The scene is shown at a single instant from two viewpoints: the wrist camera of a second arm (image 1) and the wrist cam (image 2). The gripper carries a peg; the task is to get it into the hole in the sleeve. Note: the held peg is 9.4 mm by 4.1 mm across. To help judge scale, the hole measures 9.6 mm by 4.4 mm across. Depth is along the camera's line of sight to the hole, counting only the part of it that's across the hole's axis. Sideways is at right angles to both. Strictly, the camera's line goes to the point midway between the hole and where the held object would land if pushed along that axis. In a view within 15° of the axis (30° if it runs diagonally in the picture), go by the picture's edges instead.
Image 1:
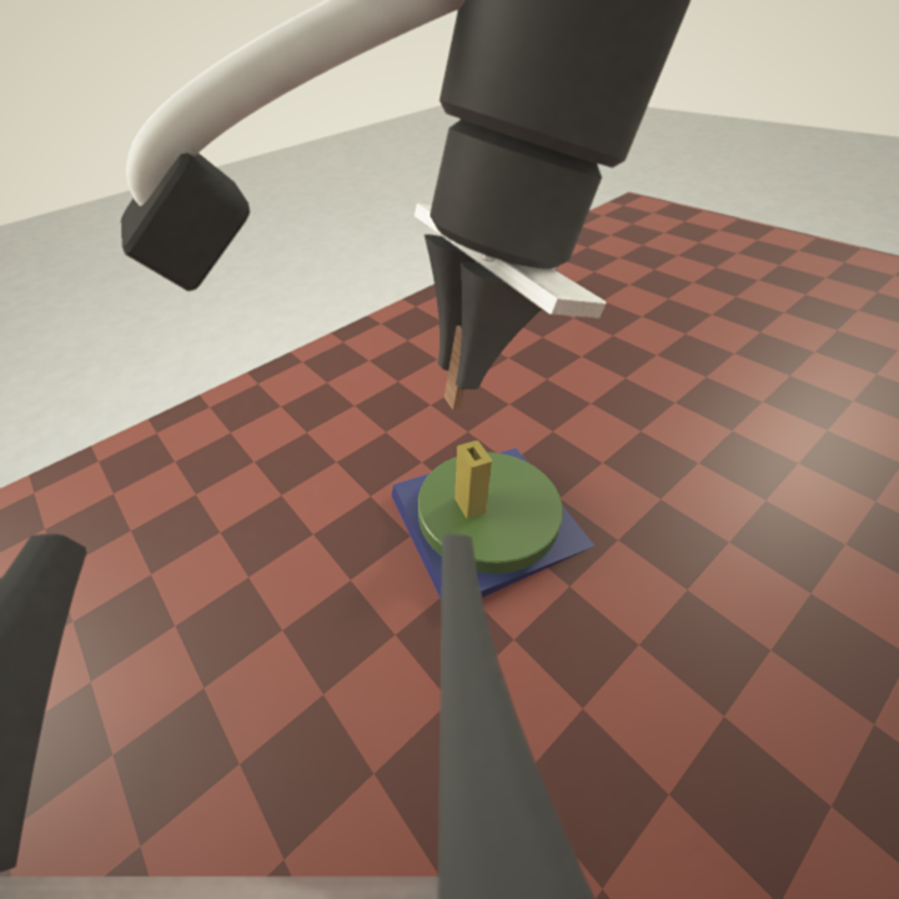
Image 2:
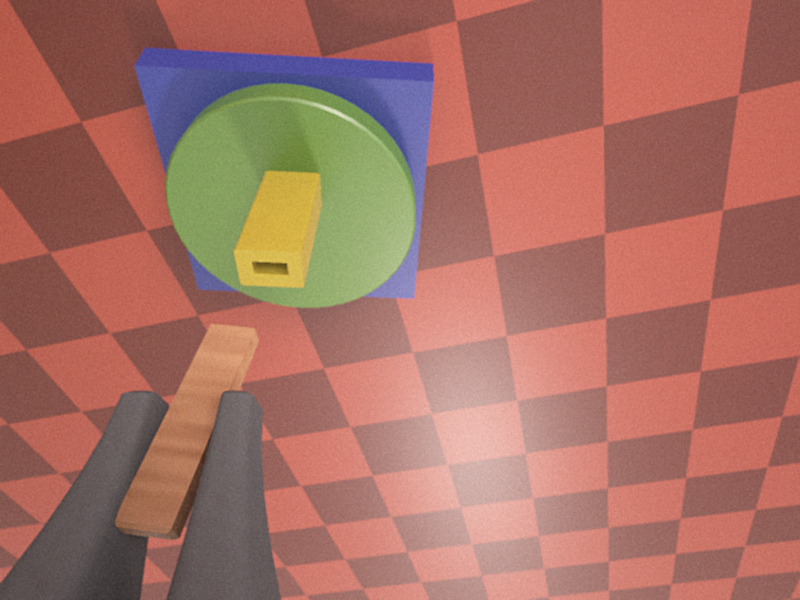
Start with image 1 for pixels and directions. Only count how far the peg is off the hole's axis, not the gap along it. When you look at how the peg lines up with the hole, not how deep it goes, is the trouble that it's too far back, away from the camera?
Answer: No

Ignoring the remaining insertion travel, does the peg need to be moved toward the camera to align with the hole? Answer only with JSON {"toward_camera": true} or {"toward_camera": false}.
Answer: {"toward_camera": false}

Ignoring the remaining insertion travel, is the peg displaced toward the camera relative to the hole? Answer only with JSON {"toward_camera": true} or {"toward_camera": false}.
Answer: {"toward_camera": true}

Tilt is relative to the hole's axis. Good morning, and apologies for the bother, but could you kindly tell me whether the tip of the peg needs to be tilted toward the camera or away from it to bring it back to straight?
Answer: Toward

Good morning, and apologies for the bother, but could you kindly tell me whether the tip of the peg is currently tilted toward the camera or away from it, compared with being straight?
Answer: Away

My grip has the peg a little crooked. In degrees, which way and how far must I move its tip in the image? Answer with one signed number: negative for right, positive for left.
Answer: -7°

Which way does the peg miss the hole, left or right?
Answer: left

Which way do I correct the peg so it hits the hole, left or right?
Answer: right

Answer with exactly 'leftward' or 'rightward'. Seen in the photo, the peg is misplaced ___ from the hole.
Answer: leftward
